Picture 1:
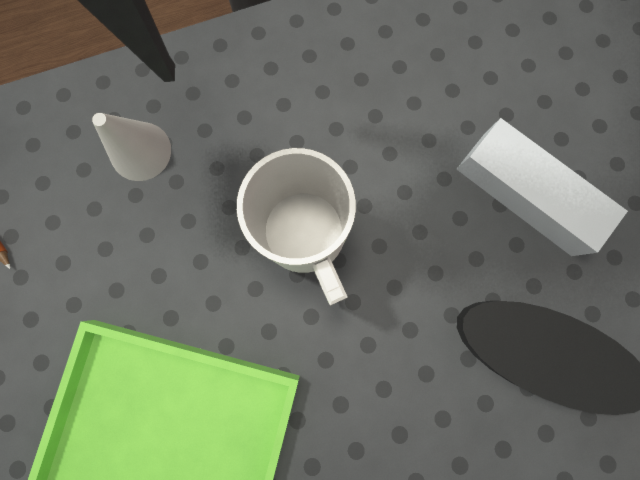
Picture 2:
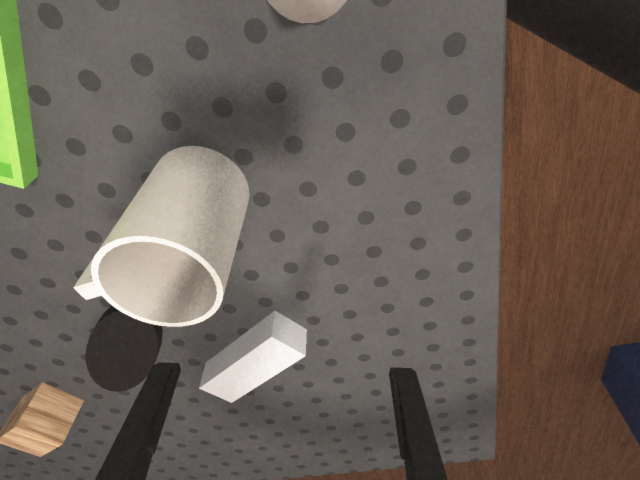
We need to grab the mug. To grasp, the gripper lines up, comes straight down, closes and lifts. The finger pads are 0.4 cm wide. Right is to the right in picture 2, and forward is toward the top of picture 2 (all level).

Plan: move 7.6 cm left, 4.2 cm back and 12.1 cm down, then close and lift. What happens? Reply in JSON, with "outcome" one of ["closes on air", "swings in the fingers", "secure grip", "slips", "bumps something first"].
{"outcome": "bumps something first"}

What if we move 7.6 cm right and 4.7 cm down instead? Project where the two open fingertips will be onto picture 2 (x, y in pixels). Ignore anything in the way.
[389, 271] and [553, 274]

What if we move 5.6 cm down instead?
[215, 256] and [374, 260]

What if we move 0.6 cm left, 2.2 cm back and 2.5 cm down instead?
[195, 343] and [362, 346]

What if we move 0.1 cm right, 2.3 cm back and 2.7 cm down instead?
[211, 340] and [377, 344]

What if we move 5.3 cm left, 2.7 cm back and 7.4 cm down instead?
[130, 271] and [265, 274]

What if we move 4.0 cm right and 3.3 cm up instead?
[292, 473] and [550, 478]

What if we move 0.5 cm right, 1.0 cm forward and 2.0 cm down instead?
[204, 301] and [400, 305]
